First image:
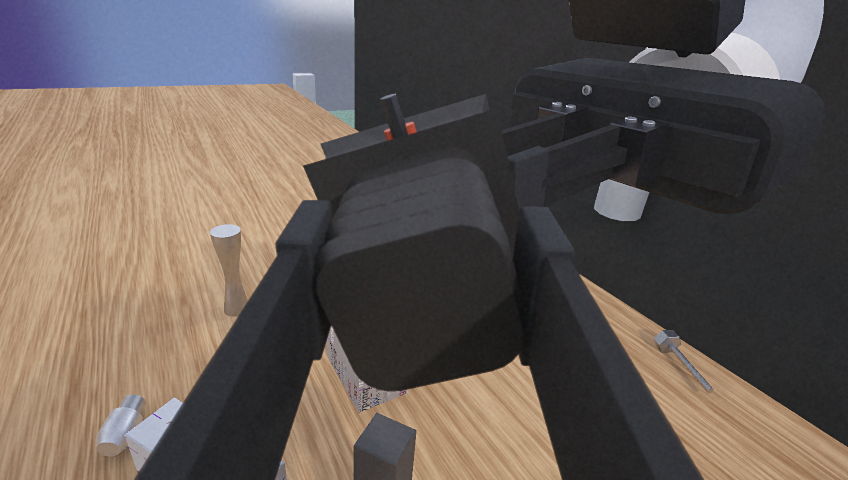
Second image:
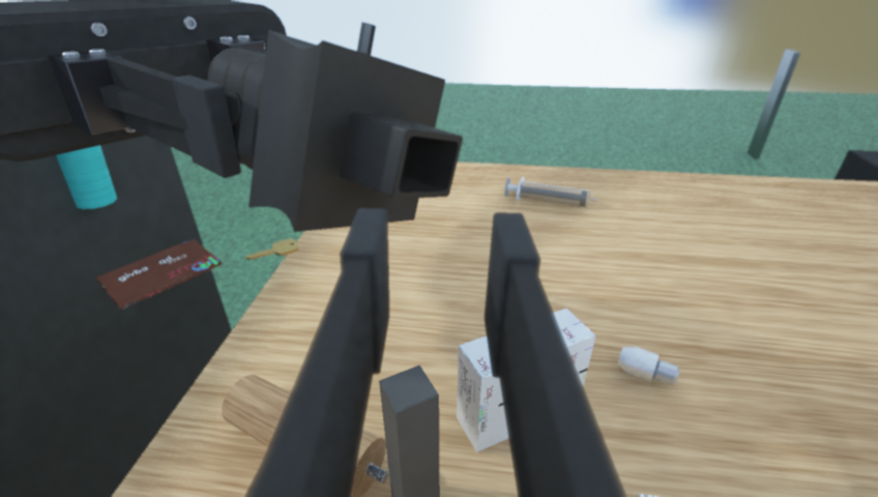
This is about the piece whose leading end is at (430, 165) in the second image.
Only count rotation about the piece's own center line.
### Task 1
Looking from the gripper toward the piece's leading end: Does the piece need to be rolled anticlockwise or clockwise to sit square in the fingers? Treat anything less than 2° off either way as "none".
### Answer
Clockwise
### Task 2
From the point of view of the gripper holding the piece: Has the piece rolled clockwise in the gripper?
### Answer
No
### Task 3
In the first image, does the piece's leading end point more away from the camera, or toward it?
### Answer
Away
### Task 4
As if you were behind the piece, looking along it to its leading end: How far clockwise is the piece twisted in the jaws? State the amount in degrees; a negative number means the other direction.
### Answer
-18
